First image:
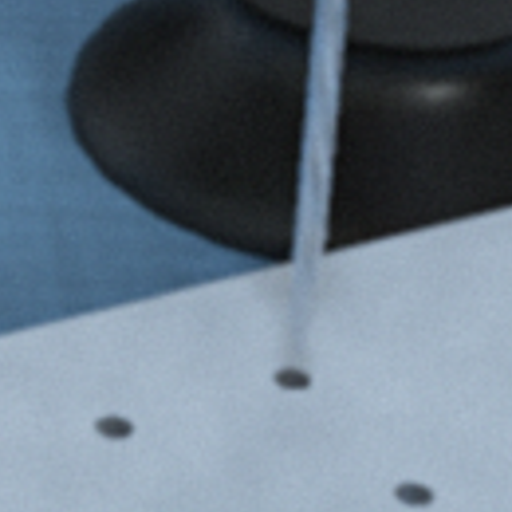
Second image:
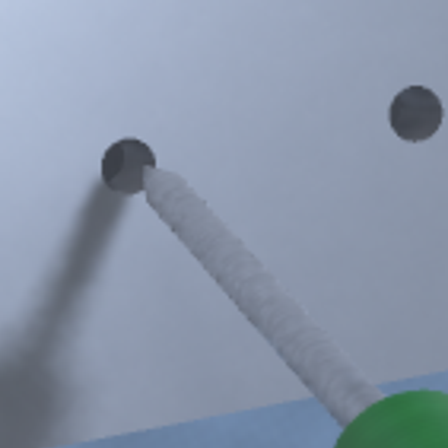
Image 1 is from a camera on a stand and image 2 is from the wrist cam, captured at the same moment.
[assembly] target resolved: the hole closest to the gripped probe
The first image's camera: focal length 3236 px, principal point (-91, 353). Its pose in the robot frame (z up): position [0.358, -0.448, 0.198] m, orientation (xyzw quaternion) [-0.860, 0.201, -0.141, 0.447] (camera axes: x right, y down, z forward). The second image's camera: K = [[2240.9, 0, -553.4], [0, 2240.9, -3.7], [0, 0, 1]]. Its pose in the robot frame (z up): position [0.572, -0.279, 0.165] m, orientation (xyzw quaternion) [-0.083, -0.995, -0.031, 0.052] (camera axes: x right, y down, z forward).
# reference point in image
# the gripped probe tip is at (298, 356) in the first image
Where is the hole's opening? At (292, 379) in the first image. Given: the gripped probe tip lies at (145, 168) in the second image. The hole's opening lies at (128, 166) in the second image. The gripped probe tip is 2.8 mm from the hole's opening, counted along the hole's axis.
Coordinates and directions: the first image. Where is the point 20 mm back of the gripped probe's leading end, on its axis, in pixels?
(318, 148)

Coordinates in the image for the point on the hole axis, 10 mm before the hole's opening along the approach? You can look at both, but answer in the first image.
(306, 290)

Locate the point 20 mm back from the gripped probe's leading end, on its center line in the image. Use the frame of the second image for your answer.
(267, 305)

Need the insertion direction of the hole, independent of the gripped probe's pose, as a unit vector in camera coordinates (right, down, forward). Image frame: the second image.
[-0.11, -0.05, 0.99]

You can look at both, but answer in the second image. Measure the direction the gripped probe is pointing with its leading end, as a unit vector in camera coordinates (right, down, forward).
[-0.03, -0.30, 0.95]

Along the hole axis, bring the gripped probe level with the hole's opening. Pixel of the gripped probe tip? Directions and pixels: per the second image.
(126, 162)

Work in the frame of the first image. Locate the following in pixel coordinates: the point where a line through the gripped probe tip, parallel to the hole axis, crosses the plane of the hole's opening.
(294, 381)

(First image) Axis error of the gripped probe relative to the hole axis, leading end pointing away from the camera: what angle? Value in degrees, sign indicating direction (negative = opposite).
-14

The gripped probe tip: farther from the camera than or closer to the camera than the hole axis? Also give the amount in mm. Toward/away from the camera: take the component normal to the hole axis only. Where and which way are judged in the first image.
0.2 mm closer

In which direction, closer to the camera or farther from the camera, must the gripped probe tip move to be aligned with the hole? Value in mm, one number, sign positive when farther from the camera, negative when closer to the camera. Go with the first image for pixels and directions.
0.2

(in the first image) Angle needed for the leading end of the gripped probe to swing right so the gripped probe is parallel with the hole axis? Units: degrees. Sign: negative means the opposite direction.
-3

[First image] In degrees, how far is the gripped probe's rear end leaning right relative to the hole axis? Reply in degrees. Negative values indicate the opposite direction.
-3
